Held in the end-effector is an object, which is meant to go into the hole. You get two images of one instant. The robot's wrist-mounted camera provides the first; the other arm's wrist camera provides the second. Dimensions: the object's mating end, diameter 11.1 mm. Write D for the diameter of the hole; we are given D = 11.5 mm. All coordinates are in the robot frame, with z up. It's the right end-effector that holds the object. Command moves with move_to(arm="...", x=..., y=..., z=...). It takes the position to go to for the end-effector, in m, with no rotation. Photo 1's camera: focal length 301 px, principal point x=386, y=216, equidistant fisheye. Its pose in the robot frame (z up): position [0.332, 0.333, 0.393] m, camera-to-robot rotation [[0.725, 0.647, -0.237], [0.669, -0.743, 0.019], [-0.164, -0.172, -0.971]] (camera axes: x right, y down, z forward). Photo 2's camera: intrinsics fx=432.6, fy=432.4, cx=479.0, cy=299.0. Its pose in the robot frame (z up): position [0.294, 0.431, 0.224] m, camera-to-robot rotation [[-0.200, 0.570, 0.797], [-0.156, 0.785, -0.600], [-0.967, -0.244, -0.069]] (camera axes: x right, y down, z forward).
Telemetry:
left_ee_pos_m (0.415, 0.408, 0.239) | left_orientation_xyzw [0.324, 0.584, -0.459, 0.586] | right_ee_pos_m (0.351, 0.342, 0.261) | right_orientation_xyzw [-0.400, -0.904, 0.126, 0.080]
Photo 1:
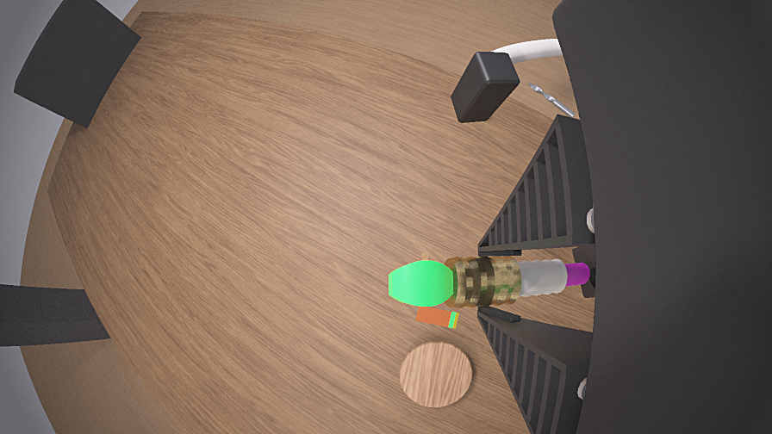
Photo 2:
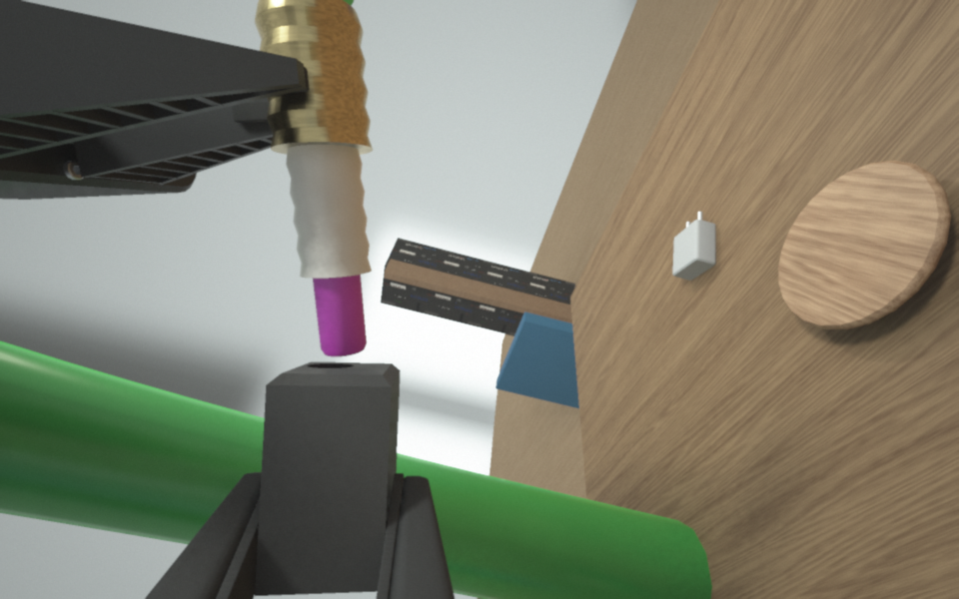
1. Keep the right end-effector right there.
move_to(arm="right", x=0.351, y=0.342, z=0.261)
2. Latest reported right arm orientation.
[-0.400, -0.904, 0.126, 0.080]
